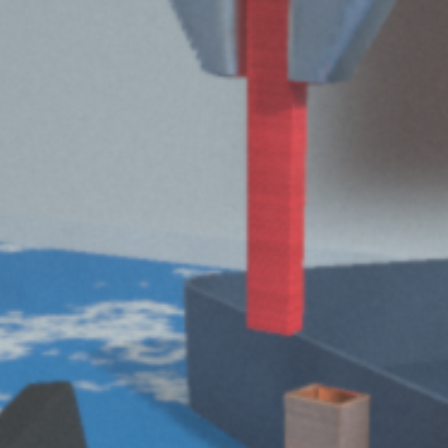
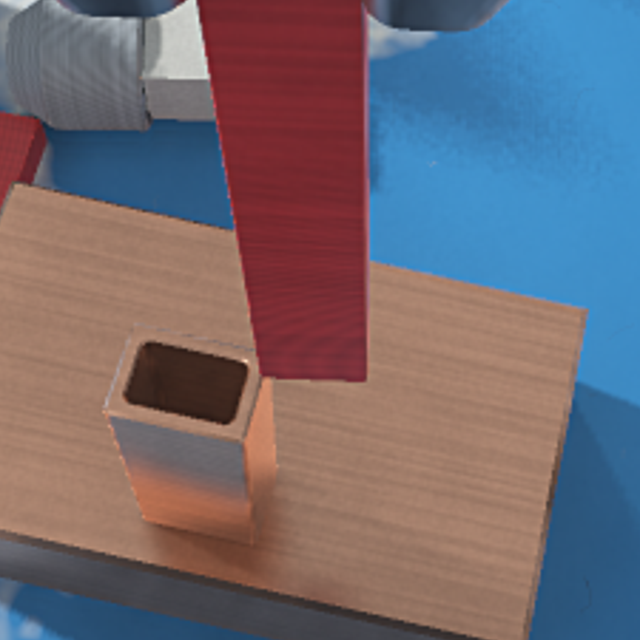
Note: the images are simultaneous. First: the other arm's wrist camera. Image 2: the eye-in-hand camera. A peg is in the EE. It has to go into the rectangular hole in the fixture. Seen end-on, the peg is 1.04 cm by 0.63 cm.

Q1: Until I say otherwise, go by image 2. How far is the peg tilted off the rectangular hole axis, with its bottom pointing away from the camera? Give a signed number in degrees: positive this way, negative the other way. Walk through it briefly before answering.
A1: Bottom at [315, 352]
30 mm back along its center line: [298, 157]
If it were straight, that would be at [316, 171]
The difference has a component of 15.5 px further from the camera
At about 10.96 px/mm, that's 15.5 / 10.96 = 1.4 mm
Its back end leans asin(1.4 / 30) = 3° that way, so its bottom points nearer to the camera
Answer: -3

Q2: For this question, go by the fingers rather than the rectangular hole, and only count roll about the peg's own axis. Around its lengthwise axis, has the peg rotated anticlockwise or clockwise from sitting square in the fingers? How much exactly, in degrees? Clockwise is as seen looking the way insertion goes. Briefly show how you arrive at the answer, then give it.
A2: Across its bottom, its midline runs from [262, 350] to [368, 354]
Square in the fingers, that would run from [262, 350] to [368, 354]
So it's rolled about 0°
Answer: 0°

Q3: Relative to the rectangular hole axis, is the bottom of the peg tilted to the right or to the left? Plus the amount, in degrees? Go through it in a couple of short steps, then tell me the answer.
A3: Bottom at [315, 352]
30 mm back along its center line: [298, 157]
If it were straight, that would be at [316, 171]
The difference has a component of 15.5 px to the left
At about 13.12 px/mm, that's 15.5 / 13.12 = 1.2 mm
Its back end leans asin(1.2 / 30) = 2° that way, so its bottom points to the right
Answer: 2° right

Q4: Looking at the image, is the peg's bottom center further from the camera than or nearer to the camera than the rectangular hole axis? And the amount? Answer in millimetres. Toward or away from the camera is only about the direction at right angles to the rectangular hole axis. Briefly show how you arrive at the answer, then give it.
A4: Image 2: bottom at [315, 352], rectangular hole at [187, 381]
Image 1: bottom at [274, 328], rectangular hole at [327, 394]
Let g be the gap along the axis, d the offset away from image 2's camera, and s the offset to the right in image 2
s ≈ 13.2 mm
In image 2 it looks 0.5 mm out along the axis: 0.45 g + 0.89 d - 0.1 s = 0.5
In image 1 it looks 14.1 mm out along the axis: 0.96 g - 0.26 d + 0.08 s = 14.1
Solving: g = 12.4 mm, d = -4.2 mm
Answer: 4.2 mm nearer

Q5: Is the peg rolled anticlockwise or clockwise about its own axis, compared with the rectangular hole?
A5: Anticlockwise
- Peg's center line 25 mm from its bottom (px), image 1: [276, 210]
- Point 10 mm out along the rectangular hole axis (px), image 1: [327, 348]
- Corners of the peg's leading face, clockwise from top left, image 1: [246, 327], [260, 321], [302, 328], [289, 335]
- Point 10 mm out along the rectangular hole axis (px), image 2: [178, 337]
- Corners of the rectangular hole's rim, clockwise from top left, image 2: [143, 338], [250, 362], [231, 425], [122, 400]
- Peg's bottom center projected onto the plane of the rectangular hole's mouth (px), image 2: [315, 405]
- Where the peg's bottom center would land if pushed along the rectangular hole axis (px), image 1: [275, 383]

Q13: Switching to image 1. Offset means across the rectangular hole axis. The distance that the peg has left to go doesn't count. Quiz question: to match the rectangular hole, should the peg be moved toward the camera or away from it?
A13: Toward it
